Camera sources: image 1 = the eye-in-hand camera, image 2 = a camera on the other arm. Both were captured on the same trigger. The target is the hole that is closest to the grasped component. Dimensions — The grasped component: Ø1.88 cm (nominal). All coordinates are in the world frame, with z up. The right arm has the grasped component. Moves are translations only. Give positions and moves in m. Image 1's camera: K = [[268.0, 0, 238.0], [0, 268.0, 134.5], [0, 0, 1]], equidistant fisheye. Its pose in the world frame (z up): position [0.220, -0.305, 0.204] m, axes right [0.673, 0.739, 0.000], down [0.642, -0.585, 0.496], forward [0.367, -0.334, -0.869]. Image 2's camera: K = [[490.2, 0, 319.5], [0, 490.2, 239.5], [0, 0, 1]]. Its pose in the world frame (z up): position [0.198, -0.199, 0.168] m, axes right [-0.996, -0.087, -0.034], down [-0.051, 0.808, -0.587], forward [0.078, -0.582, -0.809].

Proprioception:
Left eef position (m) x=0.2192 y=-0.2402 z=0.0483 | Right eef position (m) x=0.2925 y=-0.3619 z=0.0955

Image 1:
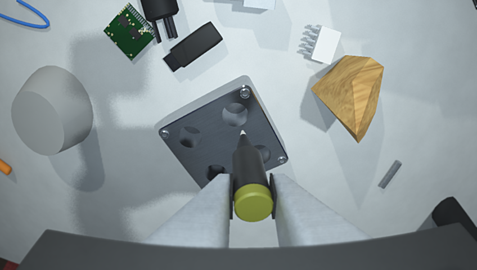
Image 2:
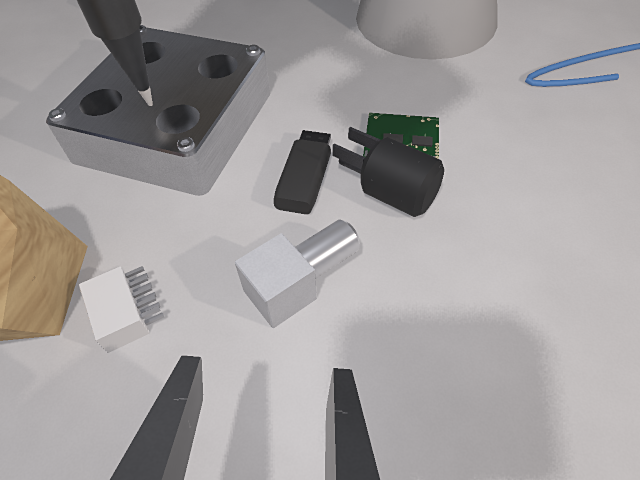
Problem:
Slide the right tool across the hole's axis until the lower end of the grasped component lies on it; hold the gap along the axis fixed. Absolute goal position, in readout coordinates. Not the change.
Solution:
x=0.2804 y=-0.3583 z=0.0955
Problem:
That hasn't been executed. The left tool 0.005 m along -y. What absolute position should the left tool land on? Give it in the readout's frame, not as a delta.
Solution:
x=0.2192 y=-0.2452 z=0.0483
